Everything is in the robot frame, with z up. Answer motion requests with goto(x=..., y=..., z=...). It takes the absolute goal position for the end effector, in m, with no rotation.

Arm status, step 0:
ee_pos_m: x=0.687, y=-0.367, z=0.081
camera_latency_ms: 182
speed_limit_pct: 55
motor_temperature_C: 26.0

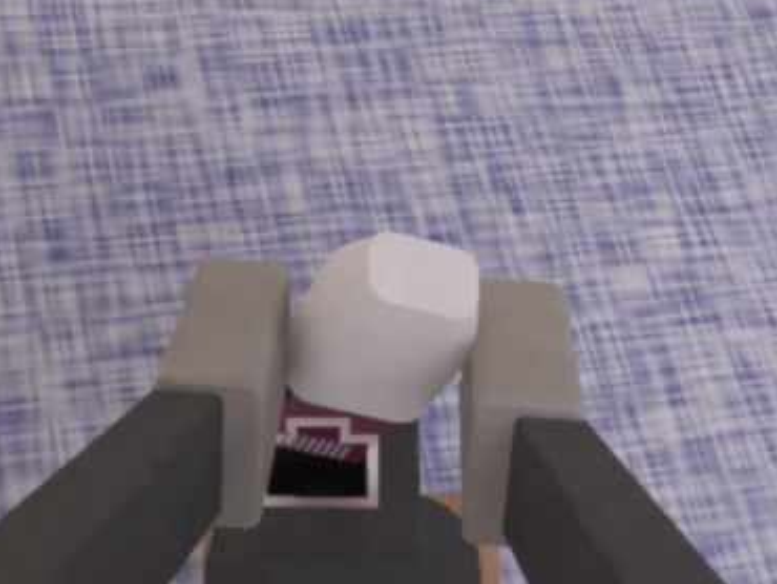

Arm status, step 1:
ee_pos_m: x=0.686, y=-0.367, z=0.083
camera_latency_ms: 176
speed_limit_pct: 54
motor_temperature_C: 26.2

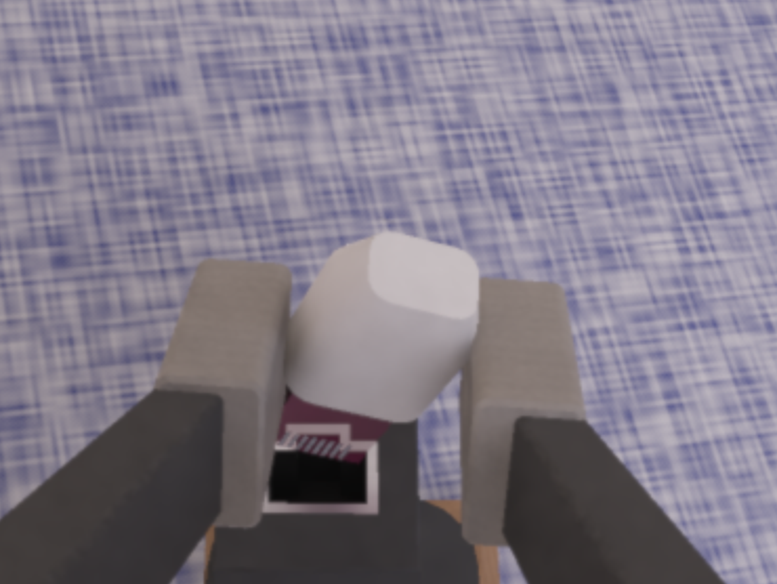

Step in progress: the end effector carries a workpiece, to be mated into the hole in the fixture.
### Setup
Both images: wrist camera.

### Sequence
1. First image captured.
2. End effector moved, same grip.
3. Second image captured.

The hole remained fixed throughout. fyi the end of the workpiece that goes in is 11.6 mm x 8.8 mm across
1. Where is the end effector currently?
x=0.686, y=-0.367, z=0.083
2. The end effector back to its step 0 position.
goto(x=0.687, y=-0.367, z=0.081)
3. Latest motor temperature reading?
26.2 C
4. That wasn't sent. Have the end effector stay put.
goto(x=0.686, y=-0.367, z=0.083)
